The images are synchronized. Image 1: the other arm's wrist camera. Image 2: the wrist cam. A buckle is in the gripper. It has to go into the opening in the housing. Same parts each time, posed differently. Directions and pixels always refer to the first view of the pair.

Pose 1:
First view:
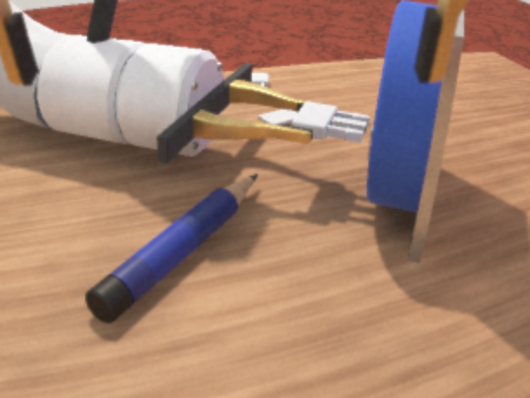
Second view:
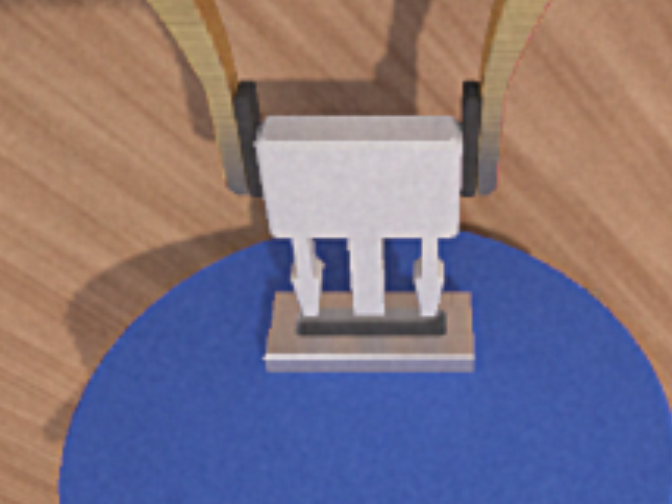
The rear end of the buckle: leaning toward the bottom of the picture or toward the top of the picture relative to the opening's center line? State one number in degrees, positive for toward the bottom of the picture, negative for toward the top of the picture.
0
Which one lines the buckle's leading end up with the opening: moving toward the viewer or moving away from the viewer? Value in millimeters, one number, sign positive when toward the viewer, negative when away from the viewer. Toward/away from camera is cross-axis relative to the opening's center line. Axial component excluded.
0.0
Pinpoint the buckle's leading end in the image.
(366, 129)

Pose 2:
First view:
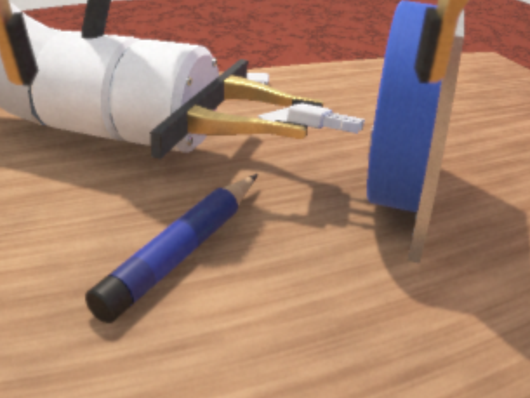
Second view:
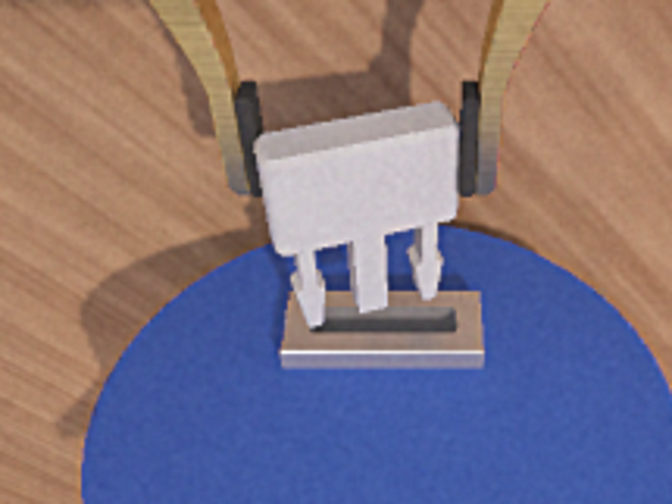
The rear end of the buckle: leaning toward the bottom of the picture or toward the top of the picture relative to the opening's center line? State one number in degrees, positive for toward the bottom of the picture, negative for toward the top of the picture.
-2
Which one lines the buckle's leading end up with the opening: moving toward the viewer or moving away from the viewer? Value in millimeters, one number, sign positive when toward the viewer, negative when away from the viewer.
-2.8
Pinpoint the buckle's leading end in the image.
(361, 126)
